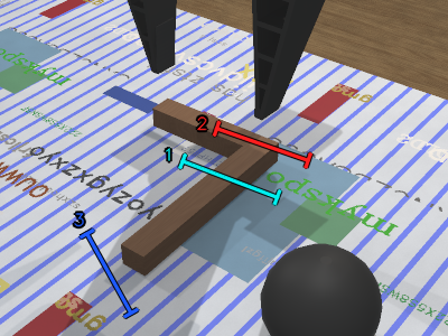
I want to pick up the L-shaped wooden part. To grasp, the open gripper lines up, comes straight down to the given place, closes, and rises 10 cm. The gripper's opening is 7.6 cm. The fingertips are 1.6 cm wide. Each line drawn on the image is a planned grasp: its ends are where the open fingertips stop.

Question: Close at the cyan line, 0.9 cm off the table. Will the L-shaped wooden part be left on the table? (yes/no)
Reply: no
